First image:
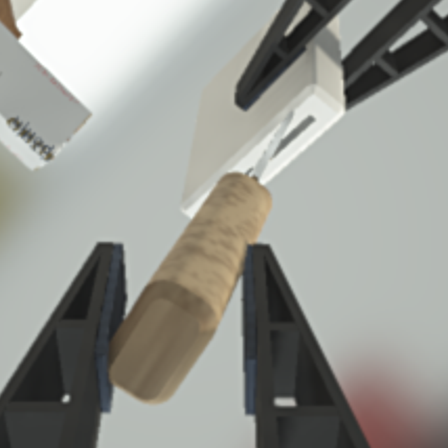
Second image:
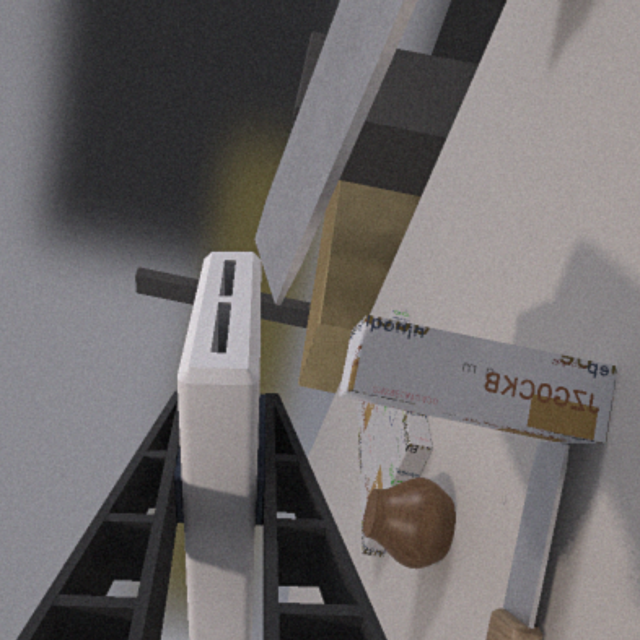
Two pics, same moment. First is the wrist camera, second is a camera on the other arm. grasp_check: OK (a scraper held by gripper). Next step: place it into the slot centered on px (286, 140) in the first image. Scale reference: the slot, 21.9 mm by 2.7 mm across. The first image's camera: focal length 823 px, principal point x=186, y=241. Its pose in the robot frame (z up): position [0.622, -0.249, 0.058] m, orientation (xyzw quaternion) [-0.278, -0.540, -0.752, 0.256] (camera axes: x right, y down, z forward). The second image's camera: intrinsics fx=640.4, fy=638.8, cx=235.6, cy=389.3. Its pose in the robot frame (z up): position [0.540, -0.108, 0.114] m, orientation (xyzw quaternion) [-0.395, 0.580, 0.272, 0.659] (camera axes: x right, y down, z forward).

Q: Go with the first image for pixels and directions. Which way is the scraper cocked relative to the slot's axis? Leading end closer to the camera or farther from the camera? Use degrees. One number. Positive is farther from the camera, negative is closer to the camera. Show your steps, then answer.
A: Leading end at x=273, y=141
50 mm back along its center line: x=240, y=198
If it were straight, that would be at x=267, y=262
The difference has a component of 54.3 px closer to the camera
At about 3.44 px/mm, that's 54.3 / 3.44 = 15.8 mm
Its rear end leans asin(15.8 / 50) = 18° that way, so its leading end points farther from the camera
So: 18
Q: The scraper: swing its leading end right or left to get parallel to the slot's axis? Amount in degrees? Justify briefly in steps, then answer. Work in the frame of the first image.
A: Leading end at x=273, y=141
50 mm back along its center line: x=240, y=198
If it were straight, that would be at x=267, y=262
The difference has a component of 28.2 px left
At about 4.46 px/mm, that's 28.2 / 4.46 = 6.3 mm
Its rear end leans asin(6.3 / 50) = 7° that way, so its leading end points right
So: 7 degrees left
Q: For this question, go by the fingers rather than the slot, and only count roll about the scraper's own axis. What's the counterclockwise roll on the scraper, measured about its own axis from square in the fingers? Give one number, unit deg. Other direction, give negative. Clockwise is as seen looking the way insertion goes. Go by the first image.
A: -30
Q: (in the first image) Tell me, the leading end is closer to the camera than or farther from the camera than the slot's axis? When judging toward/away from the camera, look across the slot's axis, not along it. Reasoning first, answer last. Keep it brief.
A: The first image: leading end at x=273, y=141, slot at x=286, y=140
The second image: leading end at x=266, y=270, slot at x=221, y=325
Let g be the gap along the axis, d the offset away from the first image's camera, and s the offset to the right in the first image
s ≈ -3.7 mm
In the first image it looks 0.2 mm out along the axis: 0.55 g + 0.84 d + 0.01 s = 0.2
In the second image it looks 9.4 mm out along the axis: 0.9 g + 0.34 d - 0.26 s = 9.4
Solving: g = 12.3 mm, d = -7.8 mm
So: closer
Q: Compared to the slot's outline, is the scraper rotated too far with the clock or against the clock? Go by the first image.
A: against
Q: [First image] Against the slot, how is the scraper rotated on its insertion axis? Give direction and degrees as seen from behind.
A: Anticlockwise 12°
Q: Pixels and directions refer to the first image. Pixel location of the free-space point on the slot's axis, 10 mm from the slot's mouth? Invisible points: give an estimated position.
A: x=286, y=160
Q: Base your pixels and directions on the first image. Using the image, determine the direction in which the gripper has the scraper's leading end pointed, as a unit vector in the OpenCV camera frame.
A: [0.24, -0.36, 0.90]
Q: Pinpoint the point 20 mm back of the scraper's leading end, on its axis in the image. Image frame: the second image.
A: x=310, y=160
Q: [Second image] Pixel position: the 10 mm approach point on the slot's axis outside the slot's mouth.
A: x=221, y=274
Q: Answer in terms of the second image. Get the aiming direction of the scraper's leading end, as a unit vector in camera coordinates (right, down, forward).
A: [-0.30, 0.71, 0.63]
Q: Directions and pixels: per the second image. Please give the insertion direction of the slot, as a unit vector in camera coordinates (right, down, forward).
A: [-0.01, 0.85, 0.52]
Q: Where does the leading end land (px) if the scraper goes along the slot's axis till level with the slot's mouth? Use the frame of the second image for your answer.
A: x=264, y=334
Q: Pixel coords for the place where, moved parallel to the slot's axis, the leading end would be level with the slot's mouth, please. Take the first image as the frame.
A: x=274, y=117
